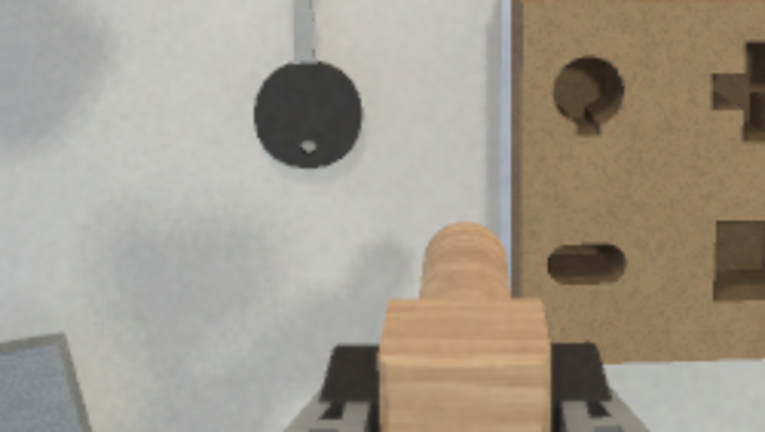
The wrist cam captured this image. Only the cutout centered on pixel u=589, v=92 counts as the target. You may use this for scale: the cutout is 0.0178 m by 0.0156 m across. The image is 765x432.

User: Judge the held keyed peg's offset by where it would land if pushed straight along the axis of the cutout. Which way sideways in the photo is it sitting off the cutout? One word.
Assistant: left
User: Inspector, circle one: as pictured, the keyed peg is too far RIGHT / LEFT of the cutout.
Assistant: Left
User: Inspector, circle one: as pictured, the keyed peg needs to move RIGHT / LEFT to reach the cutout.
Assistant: Right
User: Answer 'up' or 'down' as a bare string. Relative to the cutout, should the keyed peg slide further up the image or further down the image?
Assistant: up
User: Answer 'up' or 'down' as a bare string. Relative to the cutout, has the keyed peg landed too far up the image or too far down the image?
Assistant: down
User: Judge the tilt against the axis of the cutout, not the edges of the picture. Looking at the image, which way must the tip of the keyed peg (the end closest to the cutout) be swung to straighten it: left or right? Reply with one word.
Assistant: left
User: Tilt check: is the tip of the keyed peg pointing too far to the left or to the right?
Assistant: right
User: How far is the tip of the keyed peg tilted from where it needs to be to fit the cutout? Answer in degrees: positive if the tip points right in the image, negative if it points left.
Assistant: +3°
